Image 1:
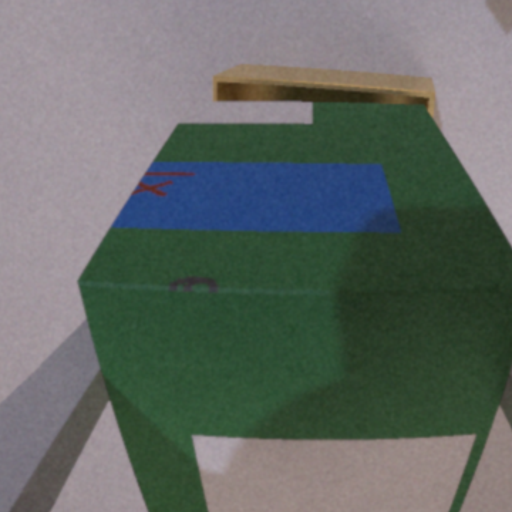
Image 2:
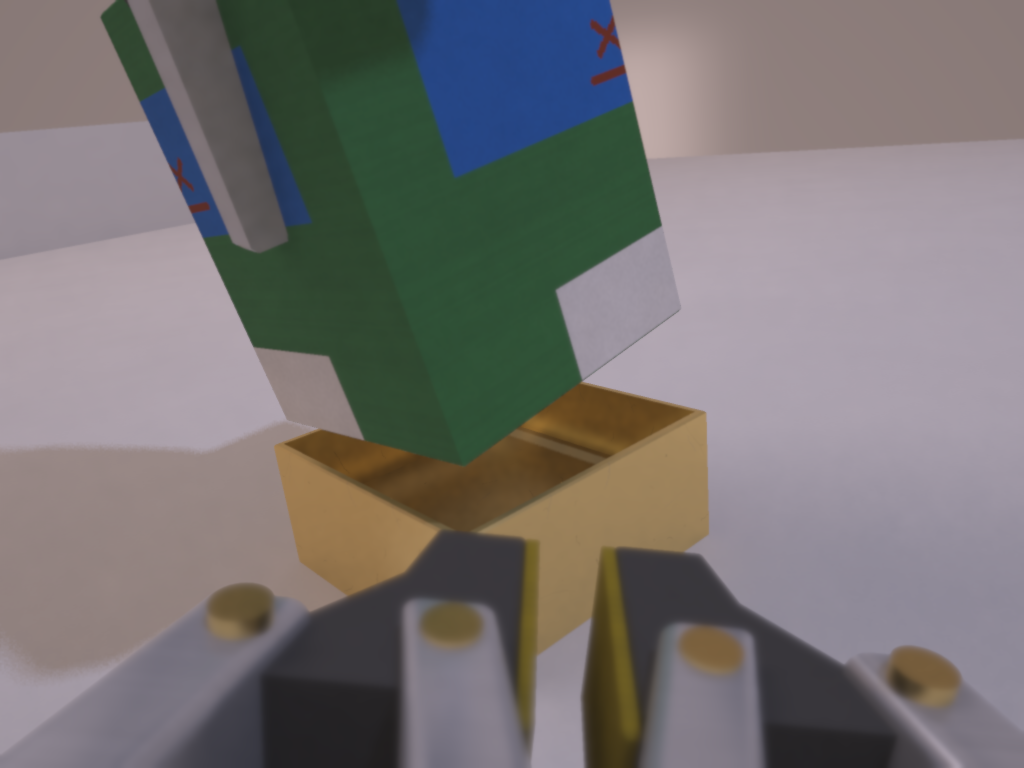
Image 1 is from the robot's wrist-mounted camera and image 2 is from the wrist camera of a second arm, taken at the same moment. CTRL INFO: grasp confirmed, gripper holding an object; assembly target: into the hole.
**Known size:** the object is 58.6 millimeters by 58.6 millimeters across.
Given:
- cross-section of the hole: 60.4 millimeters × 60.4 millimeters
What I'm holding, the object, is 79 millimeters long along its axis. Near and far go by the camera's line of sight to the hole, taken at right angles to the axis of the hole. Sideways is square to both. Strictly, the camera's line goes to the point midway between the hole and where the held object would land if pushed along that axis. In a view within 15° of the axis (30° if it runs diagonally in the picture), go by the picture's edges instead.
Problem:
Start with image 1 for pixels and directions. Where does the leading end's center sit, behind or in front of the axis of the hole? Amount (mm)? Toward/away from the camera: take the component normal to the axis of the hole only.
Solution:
0.2 mm in front
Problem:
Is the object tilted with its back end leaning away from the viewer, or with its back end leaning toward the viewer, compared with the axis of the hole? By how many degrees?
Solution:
1 deg away
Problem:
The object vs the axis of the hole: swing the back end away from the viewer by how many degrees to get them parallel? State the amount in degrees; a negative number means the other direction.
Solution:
-1
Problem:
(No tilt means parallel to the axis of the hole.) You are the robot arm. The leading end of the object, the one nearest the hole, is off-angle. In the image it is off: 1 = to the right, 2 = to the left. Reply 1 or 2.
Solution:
2
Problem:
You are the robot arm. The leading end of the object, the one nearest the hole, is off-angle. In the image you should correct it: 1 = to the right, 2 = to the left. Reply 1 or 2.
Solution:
1
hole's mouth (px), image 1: (315, 190)
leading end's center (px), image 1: (307, 205)
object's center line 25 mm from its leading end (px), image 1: (306, 255)
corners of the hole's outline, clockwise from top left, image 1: (216, 81), (429, 97), (406, 291), (219, 267)
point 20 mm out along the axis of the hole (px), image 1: (302, 216)
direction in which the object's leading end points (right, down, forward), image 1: [0.01, -0.42, 0.91]
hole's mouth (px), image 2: (485, 427)
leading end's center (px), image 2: (478, 367)
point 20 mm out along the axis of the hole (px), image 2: (473, 334)
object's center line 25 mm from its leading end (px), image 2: (437, 249)
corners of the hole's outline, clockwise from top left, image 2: (283, 443), (498, 363), (695, 411), (463, 534)
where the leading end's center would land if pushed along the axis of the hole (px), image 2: (486, 428)
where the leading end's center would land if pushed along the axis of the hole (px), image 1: (315, 189)
